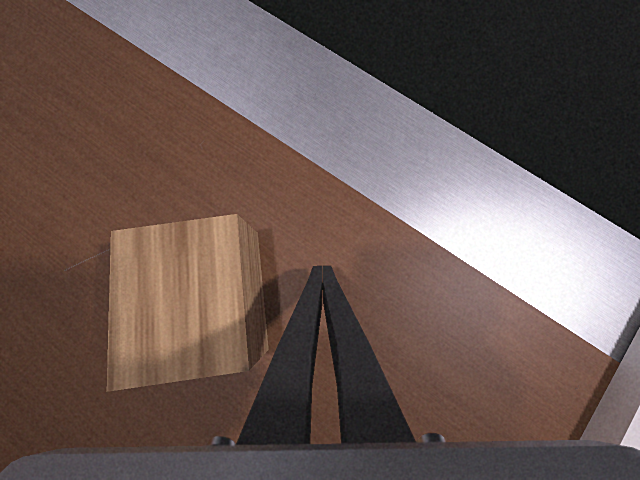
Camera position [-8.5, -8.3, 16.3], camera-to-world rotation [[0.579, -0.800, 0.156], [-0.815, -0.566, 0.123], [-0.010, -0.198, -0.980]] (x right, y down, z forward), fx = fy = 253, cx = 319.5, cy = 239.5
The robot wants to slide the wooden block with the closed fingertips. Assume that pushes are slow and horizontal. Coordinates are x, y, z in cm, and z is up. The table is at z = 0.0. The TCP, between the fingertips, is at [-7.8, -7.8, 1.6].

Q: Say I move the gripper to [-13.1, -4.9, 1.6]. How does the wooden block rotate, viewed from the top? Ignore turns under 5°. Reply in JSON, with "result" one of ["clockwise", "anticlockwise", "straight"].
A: {"result": "clockwise"}

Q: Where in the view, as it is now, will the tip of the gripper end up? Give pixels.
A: [225, 324]

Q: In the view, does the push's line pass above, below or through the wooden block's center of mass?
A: Below it
